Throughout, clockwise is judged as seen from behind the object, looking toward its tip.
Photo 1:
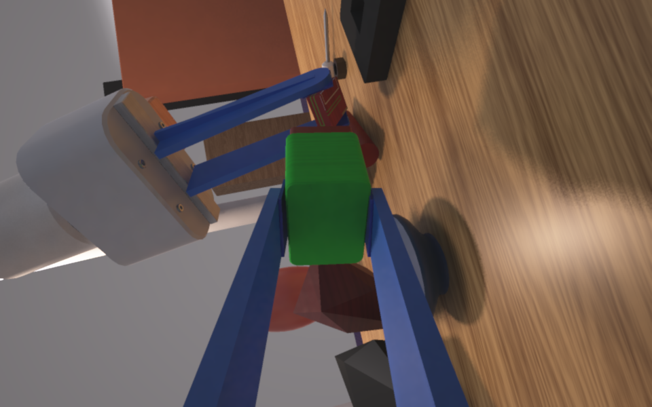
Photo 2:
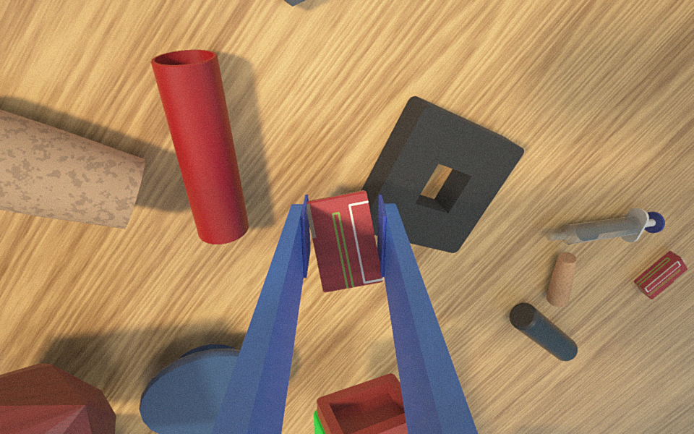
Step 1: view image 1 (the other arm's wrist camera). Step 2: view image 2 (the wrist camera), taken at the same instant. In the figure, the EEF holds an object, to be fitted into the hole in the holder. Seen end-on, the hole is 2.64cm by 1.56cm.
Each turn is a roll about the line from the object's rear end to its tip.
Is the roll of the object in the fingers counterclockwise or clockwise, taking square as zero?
Clockwise
